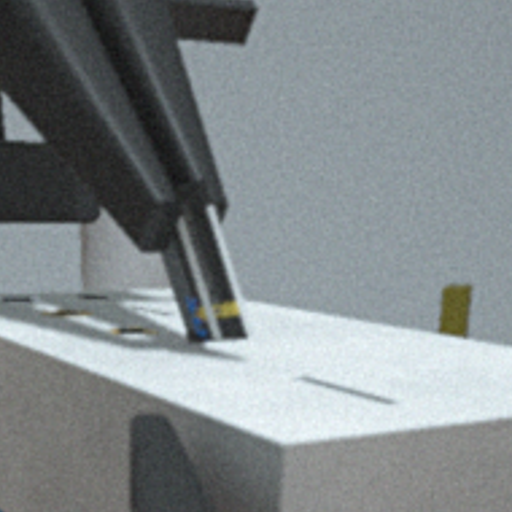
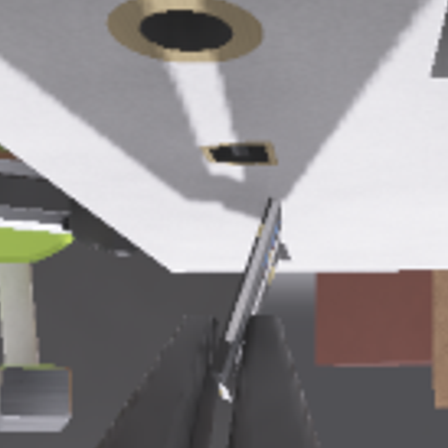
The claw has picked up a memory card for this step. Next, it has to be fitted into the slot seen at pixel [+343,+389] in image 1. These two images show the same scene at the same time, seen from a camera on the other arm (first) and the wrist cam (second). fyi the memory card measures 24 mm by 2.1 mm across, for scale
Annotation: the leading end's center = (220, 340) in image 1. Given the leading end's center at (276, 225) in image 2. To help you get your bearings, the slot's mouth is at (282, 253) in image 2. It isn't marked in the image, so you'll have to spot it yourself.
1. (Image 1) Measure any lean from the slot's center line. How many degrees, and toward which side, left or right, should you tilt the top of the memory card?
20 degrees, right
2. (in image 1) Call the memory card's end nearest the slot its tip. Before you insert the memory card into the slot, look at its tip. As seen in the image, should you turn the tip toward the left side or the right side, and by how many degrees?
The left side, 20 degrees
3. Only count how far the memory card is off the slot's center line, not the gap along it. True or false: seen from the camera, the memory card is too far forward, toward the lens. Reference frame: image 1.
False
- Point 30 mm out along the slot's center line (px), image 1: (356, 207)
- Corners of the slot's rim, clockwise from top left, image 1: (290, 377), (304, 376), (402, 402), (387, 404)
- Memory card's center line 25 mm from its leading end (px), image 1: (182, 224)
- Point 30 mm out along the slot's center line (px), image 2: (282, 379)
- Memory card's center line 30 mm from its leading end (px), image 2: (225, 376)
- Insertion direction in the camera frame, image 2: [0.00, -1.00, 0.09]
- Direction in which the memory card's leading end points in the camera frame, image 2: [0.29, -0.92, 0.26]
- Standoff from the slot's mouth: 2.5 mm
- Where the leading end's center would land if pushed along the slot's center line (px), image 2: (276, 212)
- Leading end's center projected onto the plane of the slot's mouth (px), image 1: (219, 352)
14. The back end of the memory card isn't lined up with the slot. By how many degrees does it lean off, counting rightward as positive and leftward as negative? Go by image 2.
-17°
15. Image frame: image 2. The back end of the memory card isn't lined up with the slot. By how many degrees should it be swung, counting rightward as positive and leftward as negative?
+17°
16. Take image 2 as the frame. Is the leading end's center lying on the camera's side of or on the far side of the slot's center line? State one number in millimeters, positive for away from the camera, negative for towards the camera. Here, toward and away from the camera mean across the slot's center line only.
-41.7
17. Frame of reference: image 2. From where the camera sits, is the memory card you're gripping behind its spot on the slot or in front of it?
In front
